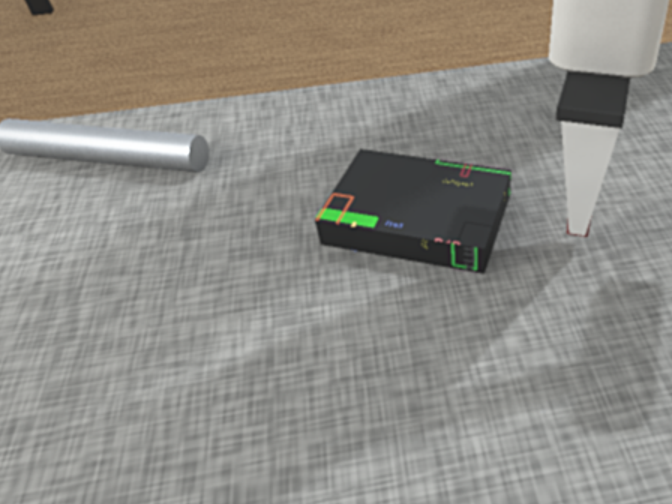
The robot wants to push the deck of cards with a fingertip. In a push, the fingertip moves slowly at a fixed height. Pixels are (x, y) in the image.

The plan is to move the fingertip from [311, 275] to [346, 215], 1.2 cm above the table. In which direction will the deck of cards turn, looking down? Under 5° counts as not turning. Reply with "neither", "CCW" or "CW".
CW

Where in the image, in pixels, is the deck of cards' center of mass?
[417, 206]

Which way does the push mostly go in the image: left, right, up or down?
up
